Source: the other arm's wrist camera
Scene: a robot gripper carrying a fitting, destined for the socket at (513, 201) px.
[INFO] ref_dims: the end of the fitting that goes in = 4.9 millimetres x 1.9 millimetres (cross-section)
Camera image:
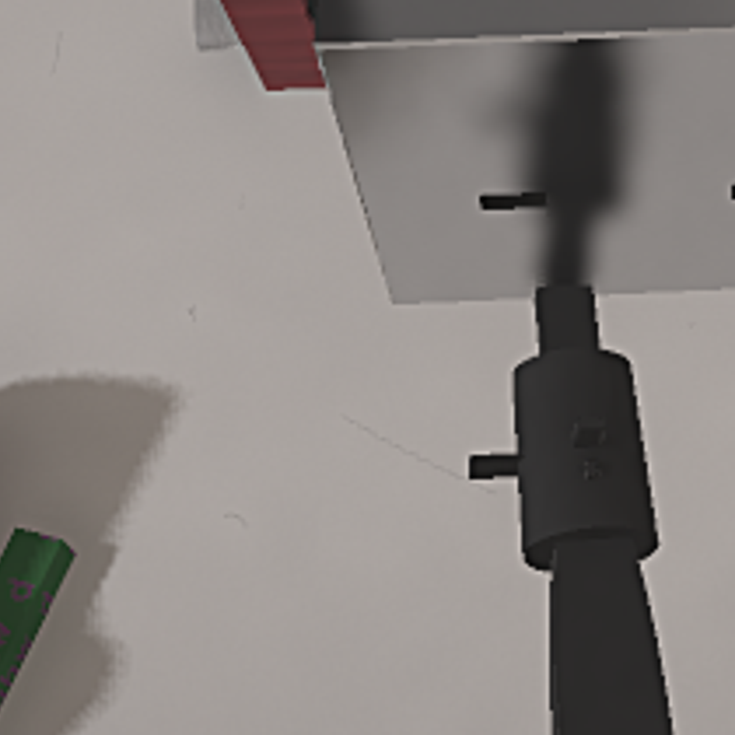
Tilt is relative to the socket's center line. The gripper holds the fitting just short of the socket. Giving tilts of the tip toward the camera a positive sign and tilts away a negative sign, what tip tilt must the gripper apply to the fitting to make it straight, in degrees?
+4°
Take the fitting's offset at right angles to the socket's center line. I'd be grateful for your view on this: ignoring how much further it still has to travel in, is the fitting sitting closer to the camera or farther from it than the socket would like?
farther
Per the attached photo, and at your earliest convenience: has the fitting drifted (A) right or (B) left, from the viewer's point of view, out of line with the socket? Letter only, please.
A
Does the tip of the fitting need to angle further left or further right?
Further right
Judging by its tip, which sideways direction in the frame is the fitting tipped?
Left
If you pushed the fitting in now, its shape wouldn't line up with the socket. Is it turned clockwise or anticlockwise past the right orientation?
It's turned clockwise past it.
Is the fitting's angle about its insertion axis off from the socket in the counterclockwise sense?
No.
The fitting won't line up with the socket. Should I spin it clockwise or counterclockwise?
Spin it 9° counterclockwise.
